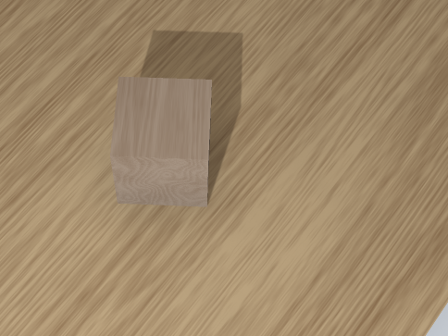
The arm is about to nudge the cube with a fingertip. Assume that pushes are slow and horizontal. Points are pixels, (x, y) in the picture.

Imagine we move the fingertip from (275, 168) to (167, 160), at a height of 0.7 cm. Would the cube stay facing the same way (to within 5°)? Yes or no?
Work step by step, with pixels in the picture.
In the picture, it goes mostly left.
The center of mass is at (163, 142). Projected to the push's height, it's at (164, 161).
The push's line passes through the center of mass.
Pushing left, through the center of mass, slides it with almost no turn.
Answer: Yes
